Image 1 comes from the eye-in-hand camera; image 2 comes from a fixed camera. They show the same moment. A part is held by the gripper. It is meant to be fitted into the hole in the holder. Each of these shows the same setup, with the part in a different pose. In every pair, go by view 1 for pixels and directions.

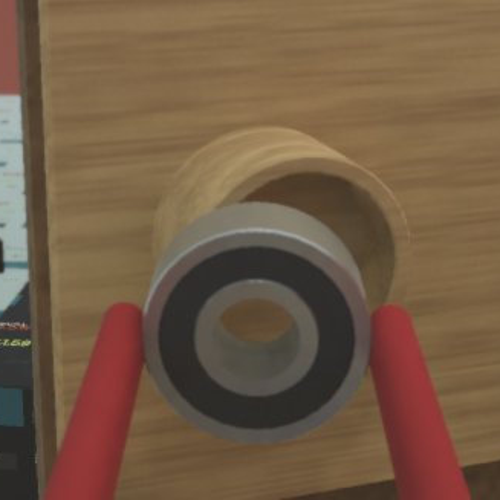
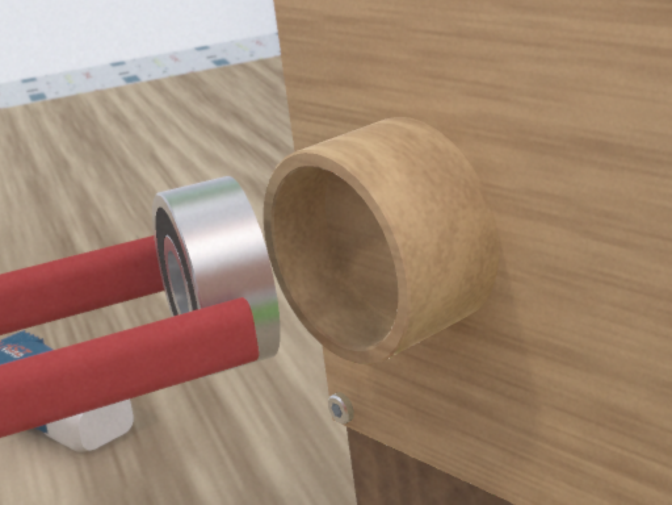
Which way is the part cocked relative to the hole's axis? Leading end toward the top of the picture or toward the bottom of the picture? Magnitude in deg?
1° up
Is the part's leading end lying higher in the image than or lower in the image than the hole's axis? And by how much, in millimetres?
1 mm lower
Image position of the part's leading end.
(256, 305)

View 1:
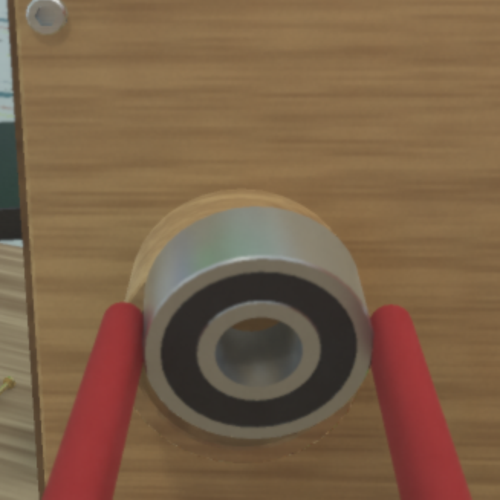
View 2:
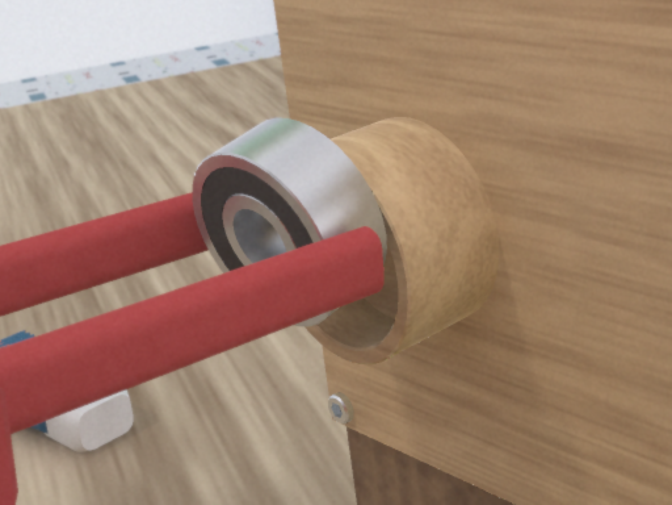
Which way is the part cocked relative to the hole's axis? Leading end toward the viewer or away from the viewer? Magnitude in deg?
10° toward
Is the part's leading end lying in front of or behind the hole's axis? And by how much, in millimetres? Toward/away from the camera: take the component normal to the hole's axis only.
12 mm in front
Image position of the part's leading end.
(252, 298)

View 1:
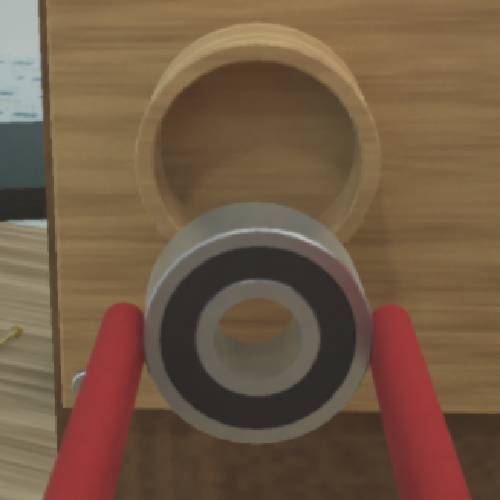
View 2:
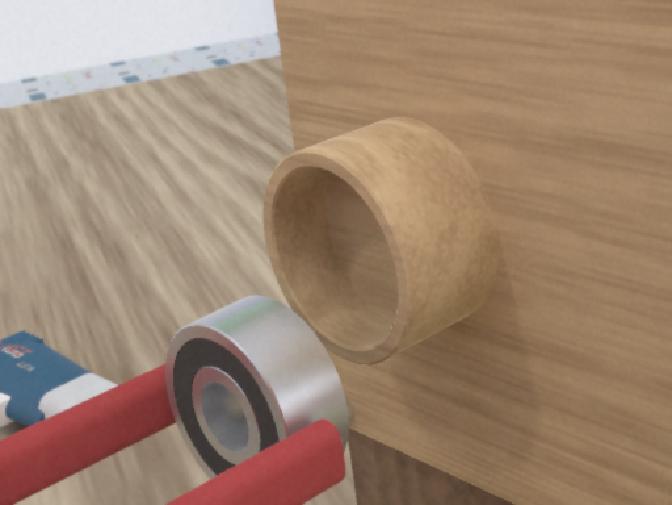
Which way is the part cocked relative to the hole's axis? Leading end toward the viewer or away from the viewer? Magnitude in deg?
0°
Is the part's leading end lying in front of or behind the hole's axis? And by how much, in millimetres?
18 mm behind
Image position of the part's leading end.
(253, 305)
